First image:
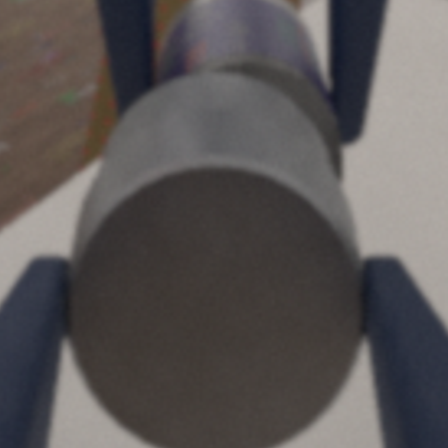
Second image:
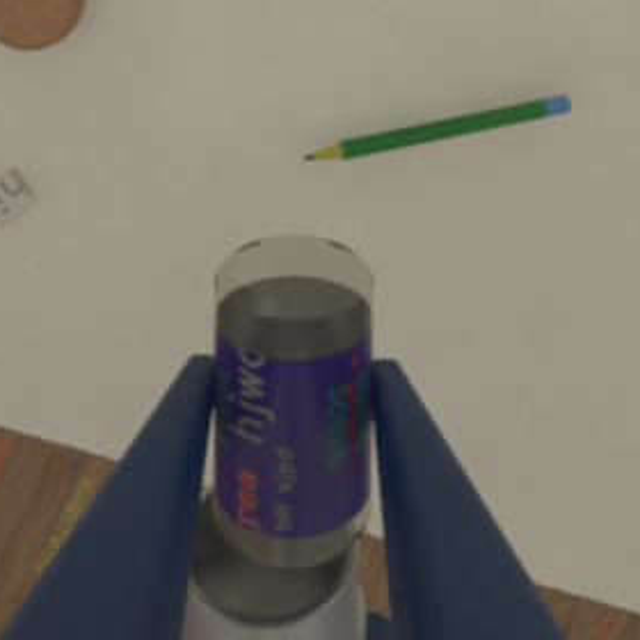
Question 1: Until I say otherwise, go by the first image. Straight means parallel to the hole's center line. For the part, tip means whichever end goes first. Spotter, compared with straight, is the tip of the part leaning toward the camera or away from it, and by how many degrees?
Toward the camera, 6°
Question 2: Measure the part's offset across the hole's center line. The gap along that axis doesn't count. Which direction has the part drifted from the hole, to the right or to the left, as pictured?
It has drifted to the right.
